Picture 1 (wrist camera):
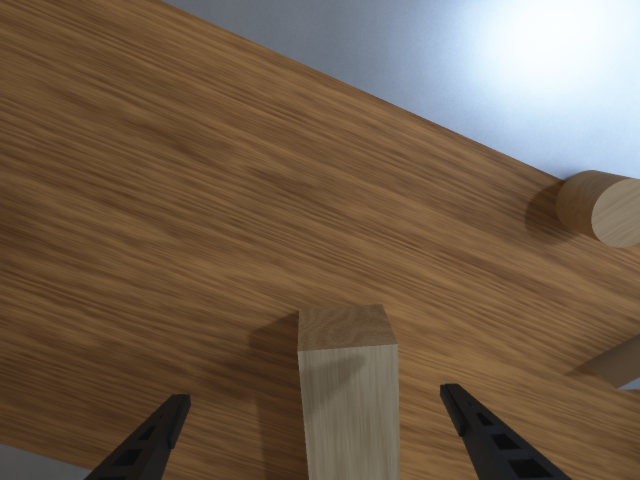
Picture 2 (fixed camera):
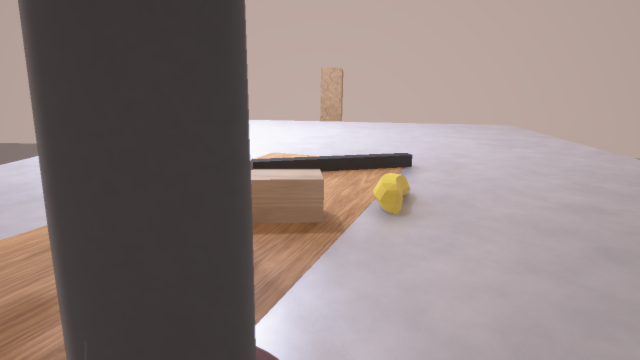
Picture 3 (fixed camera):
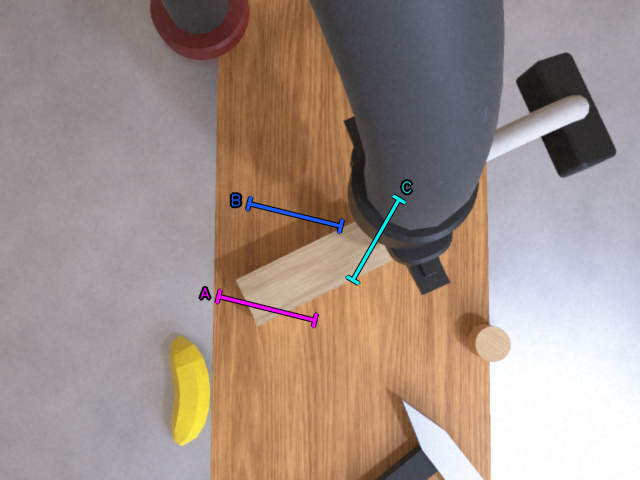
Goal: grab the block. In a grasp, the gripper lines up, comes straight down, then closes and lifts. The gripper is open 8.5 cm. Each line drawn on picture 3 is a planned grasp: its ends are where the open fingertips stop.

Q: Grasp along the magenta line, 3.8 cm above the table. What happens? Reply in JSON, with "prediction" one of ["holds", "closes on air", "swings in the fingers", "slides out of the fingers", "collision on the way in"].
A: {"prediction": "slides out of the fingers"}
